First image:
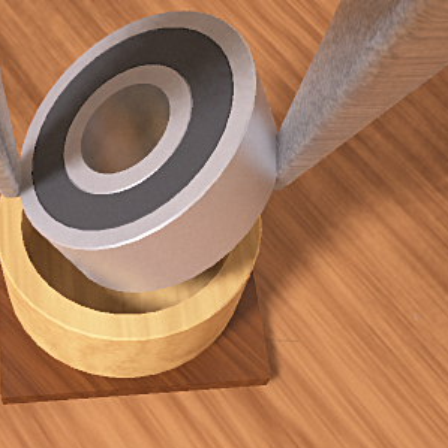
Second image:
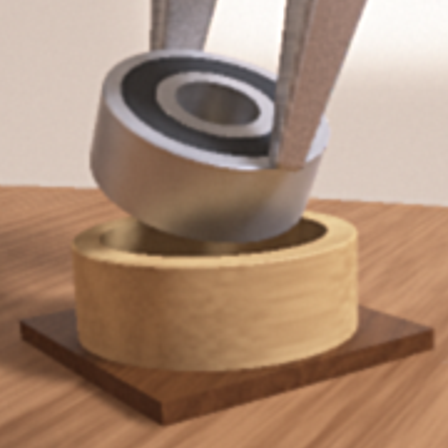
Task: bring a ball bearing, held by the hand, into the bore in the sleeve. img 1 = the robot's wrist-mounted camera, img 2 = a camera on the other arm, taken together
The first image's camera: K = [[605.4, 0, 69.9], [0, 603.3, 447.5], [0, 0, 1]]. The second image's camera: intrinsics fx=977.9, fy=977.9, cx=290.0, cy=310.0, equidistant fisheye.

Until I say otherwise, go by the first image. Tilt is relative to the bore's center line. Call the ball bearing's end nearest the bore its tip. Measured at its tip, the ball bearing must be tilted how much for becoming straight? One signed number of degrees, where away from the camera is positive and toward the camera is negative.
-5°
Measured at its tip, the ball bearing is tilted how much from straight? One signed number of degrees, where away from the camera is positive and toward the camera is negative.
+5°
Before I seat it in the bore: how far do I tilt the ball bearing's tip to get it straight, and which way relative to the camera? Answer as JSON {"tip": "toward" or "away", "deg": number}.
{"tip": "toward", "deg": 5}
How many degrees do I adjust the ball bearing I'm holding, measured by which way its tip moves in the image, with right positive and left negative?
-28°
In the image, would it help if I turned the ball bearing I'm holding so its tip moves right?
No
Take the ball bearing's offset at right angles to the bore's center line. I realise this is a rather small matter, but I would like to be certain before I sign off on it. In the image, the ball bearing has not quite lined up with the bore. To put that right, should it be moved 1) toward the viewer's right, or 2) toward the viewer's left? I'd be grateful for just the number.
2
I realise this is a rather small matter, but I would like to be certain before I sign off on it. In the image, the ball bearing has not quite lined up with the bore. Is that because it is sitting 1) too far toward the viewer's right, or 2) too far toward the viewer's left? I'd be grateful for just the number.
1
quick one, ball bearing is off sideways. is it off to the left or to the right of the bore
to the right
